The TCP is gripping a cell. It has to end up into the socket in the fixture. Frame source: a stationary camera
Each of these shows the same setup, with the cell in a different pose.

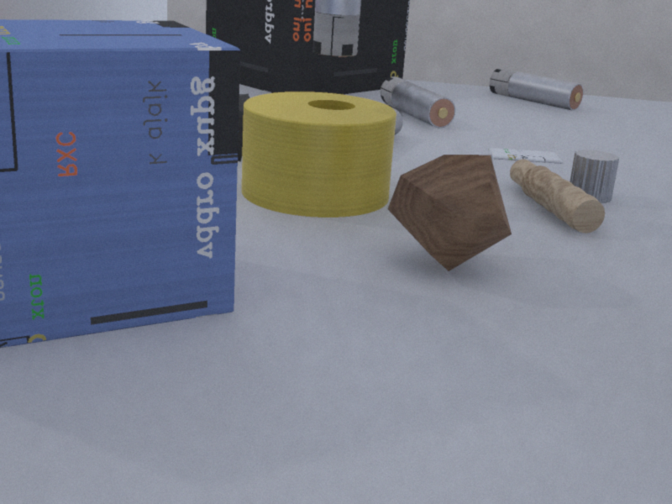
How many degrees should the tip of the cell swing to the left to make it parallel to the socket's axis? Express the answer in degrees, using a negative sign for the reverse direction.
0
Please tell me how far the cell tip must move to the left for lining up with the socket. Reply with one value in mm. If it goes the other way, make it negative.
0.0
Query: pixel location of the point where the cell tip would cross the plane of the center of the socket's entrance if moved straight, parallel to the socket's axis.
(331, 104)
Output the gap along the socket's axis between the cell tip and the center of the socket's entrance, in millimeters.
21.4 mm

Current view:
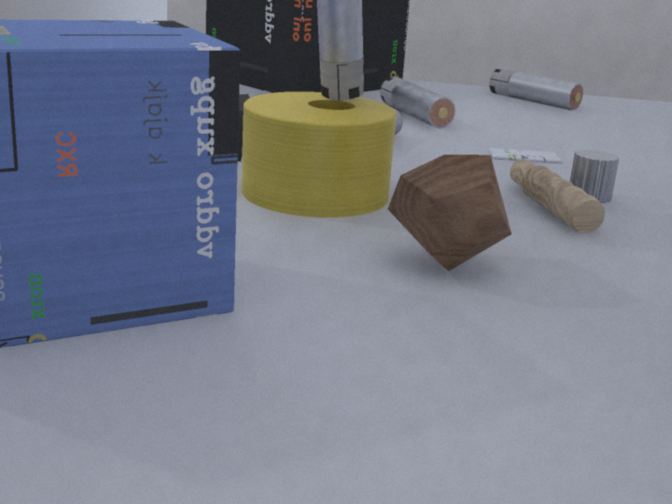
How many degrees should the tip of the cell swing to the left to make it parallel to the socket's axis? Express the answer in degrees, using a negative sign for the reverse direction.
6
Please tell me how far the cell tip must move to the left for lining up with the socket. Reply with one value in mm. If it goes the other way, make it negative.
4.3
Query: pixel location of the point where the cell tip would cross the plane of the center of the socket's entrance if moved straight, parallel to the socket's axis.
(342, 101)
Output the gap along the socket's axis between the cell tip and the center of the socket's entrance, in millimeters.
3.4 mm

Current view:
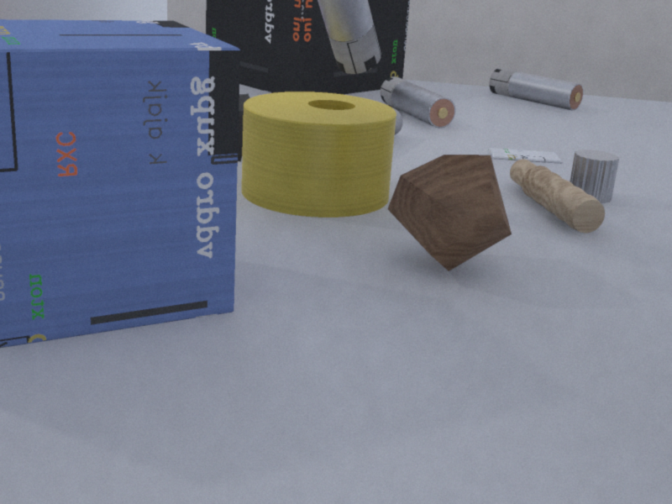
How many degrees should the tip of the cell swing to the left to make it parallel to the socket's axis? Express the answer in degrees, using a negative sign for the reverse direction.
16
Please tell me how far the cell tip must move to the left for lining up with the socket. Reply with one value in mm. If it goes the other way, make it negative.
10.1
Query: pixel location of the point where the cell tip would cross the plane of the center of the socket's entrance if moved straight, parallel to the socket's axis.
(355, 109)
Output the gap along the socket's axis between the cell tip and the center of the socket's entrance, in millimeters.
20.5 mm

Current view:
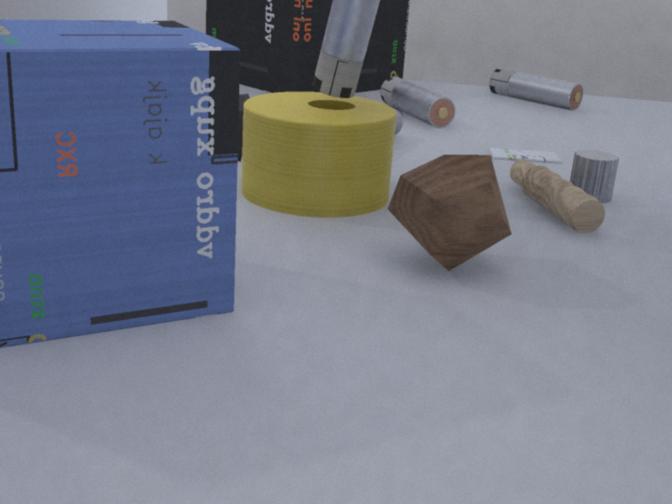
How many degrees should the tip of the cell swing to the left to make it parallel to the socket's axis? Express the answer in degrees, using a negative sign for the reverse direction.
-10
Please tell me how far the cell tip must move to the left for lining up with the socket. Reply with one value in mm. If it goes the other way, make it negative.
0.3
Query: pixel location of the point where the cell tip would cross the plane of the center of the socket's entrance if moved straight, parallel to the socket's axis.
(332, 102)
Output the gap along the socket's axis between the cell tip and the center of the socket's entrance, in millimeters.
5.2 mm

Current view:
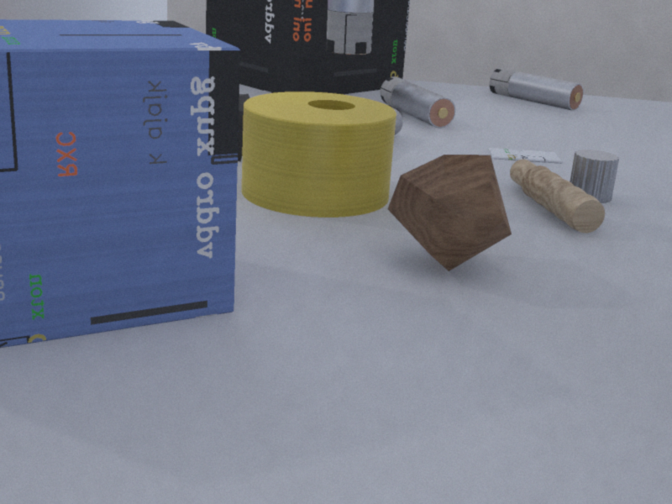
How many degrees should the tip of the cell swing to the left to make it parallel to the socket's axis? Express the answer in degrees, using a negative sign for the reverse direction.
1
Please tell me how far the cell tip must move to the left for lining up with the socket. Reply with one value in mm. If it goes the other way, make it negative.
5.5
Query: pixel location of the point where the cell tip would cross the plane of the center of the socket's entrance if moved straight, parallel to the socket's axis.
(344, 107)
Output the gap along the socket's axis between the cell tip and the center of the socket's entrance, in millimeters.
23.0 mm

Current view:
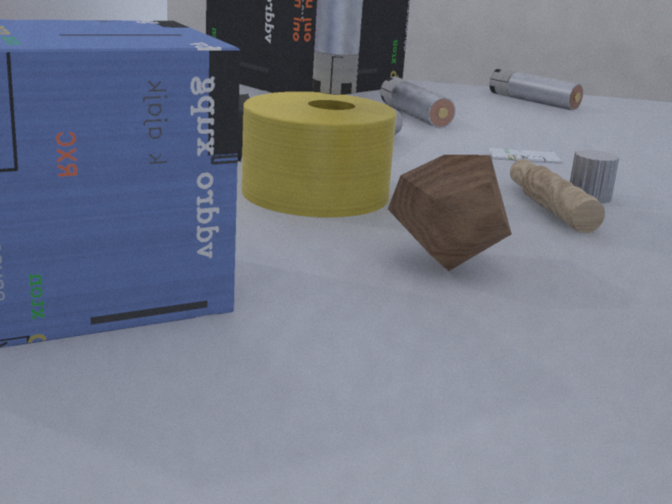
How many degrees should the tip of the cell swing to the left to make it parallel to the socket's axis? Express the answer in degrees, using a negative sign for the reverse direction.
0
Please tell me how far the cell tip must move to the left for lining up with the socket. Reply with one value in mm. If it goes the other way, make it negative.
0.6
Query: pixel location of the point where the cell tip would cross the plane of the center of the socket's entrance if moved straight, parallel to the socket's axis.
(333, 105)
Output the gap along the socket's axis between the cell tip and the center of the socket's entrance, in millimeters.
5.9 mm
